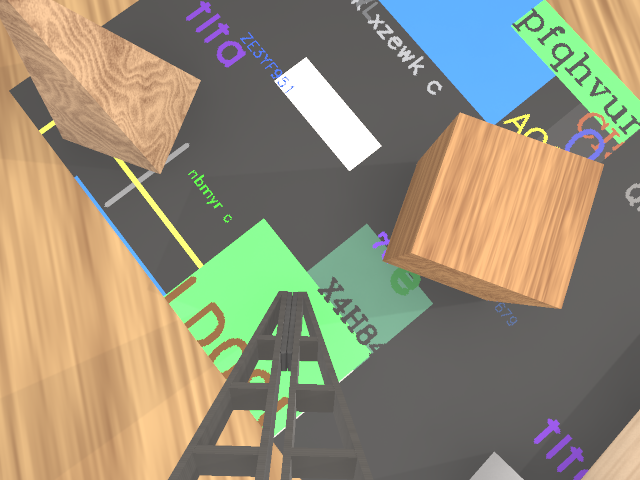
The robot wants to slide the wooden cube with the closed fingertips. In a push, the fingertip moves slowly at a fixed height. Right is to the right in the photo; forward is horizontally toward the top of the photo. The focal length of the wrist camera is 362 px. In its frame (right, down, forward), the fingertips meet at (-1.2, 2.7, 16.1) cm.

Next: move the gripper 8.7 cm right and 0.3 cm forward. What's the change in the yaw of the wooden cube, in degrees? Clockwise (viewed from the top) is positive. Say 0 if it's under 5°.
-12

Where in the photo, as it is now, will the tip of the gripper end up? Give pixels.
(487, 292)

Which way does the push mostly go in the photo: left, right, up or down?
right

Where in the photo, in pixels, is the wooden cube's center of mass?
(475, 220)

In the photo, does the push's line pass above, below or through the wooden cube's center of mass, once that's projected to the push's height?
Below it

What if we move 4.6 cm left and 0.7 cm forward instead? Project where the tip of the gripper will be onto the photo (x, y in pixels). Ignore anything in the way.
(190, 284)

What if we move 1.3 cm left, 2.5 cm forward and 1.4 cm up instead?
(259, 241)

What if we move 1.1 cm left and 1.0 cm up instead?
(264, 302)
